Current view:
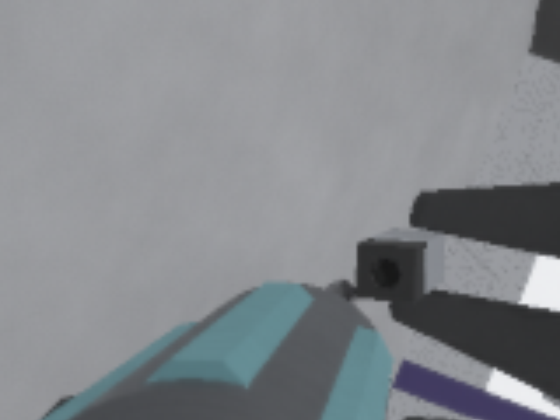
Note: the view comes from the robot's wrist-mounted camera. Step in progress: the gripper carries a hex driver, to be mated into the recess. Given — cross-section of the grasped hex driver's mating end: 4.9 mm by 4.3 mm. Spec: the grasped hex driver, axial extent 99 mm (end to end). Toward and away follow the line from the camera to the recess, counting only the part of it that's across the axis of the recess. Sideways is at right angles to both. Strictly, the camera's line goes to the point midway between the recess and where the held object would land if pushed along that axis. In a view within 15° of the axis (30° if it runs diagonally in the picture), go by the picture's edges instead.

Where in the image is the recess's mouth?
(385, 273)
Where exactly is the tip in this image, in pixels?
(341, 293)
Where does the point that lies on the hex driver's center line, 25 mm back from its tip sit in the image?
(324, 322)
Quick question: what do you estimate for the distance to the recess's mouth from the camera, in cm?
15.7 cm
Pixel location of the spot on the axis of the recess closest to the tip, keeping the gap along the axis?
(366, 284)
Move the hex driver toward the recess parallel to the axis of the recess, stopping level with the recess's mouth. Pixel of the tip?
(362, 281)
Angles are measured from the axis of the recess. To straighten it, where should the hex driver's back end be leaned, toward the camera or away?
It should be leaned away from the camera.
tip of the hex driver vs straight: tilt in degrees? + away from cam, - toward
+12.1°
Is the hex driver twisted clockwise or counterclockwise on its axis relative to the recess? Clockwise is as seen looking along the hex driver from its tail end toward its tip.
counterclockwise
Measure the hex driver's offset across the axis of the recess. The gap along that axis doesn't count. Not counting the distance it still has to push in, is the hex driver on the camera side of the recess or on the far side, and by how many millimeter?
On the far side, 4.2 mm.
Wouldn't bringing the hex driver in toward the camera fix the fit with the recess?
Yes
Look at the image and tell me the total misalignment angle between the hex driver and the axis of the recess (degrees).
13.0
